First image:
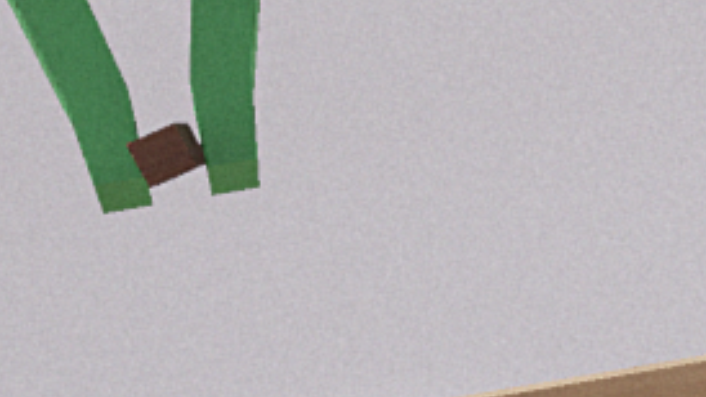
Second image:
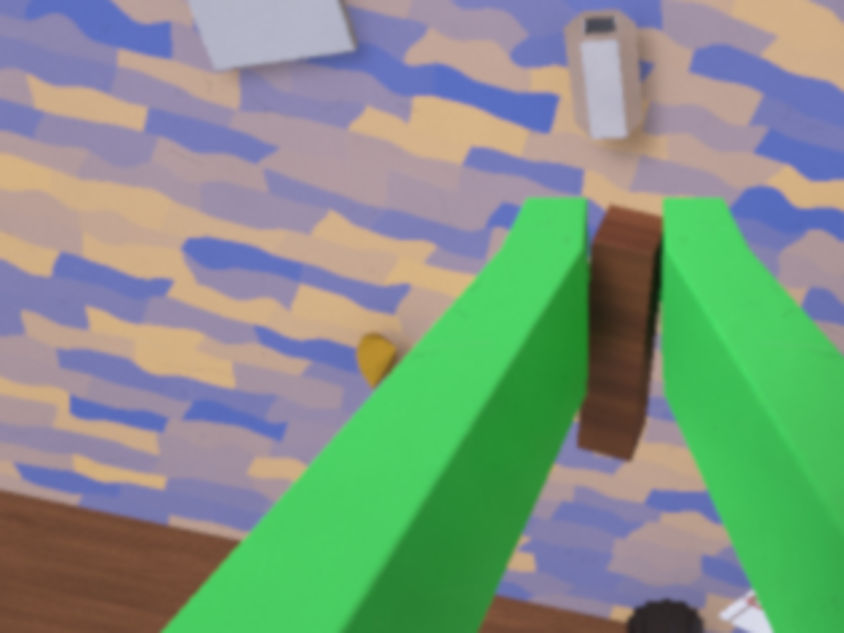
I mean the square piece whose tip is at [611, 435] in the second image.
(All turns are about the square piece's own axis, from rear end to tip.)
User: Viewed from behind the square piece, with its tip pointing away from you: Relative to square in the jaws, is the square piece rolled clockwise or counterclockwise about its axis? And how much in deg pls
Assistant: Clockwise, 16°

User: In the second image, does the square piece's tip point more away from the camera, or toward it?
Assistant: Away

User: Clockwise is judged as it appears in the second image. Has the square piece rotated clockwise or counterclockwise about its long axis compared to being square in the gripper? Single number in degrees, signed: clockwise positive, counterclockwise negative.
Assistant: 16
